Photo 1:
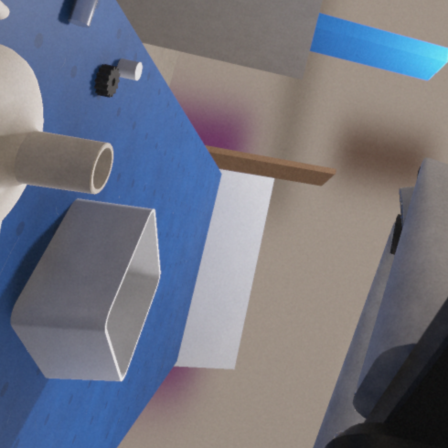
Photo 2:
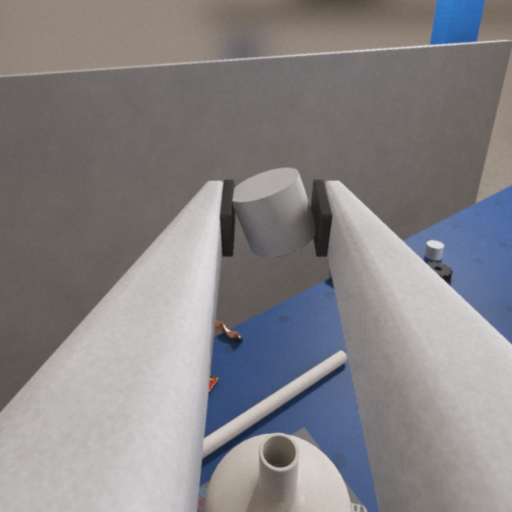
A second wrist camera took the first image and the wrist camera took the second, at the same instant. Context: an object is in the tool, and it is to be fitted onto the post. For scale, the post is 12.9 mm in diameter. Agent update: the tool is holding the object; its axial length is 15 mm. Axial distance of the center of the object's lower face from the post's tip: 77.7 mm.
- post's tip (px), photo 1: [102, 168]
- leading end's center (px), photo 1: [401, 216]
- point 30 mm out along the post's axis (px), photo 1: [230, 188]
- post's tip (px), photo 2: [279, 451]
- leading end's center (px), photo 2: [283, 238]
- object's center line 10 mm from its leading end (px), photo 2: [270, 202]
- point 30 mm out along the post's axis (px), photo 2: [281, 381]
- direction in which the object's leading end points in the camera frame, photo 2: [0.34, 0.87, 0.35]
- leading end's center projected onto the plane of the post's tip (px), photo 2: [277, 453]
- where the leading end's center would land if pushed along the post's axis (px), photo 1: [101, 168]
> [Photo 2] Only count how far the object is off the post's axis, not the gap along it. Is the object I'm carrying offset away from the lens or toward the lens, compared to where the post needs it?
It's offset toward the lens.
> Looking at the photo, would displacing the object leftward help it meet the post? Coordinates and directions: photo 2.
No
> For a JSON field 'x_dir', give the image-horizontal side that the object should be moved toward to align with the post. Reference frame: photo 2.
right
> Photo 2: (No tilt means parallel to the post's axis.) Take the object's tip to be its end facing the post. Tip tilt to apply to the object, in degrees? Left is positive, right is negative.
+20°
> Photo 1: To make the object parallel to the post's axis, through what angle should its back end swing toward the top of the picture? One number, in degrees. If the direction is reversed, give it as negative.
-15
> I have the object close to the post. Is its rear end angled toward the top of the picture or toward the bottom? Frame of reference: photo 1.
Top
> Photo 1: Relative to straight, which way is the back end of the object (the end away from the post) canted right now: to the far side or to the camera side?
Camera side
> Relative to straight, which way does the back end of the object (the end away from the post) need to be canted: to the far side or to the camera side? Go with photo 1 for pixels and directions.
Far side
